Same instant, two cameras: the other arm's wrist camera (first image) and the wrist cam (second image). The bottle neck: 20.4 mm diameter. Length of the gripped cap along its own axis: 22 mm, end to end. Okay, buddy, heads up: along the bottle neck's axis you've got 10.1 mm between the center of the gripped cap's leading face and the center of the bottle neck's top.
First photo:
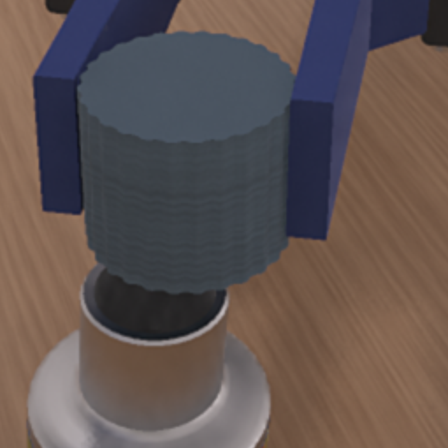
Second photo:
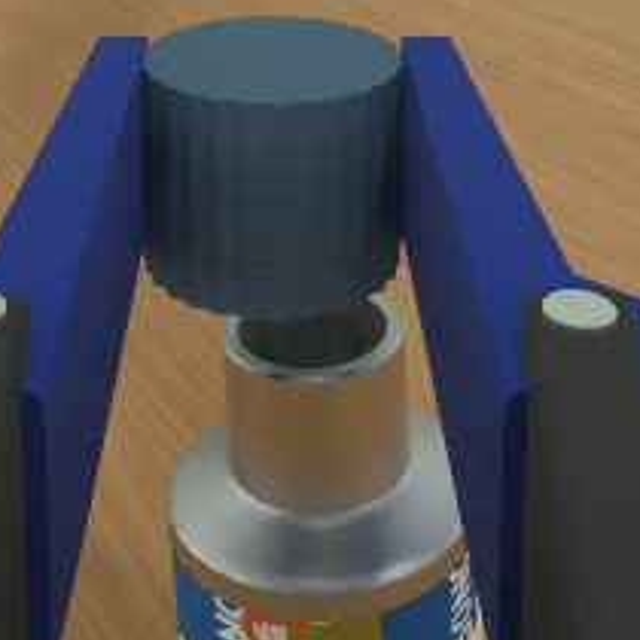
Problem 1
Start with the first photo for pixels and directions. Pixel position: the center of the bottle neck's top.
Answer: x=155, y=290

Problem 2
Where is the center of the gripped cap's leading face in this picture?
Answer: x=189, y=225

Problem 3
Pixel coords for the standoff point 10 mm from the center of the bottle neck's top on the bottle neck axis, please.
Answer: x=157, y=231

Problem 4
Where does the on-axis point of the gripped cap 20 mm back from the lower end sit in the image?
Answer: x=188, y=97

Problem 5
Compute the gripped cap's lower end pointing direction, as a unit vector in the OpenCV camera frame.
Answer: [-0.03, 0.90, 0.43]

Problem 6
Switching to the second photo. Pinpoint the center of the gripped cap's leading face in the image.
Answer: x=272, y=252

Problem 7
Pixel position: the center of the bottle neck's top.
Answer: x=312, y=325

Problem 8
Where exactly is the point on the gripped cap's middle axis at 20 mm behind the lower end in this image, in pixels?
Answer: x=272, y=76

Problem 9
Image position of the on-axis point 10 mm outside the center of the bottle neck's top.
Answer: x=307, y=241

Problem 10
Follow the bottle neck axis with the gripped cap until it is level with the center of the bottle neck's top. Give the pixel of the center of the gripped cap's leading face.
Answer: x=277, y=338

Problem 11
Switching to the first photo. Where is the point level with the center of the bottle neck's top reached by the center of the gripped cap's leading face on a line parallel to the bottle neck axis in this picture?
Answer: x=186, y=283

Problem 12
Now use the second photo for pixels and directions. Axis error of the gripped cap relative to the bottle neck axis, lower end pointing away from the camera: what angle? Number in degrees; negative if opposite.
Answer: 0

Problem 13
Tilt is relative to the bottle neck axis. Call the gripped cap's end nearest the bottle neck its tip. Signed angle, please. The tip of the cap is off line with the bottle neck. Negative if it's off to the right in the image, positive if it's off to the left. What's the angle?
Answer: 3°

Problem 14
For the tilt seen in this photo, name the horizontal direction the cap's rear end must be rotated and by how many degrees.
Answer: Left, 3°

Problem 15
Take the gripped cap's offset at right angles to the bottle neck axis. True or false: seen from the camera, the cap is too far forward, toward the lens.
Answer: True

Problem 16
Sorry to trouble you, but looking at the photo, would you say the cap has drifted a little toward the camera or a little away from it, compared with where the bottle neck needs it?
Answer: toward
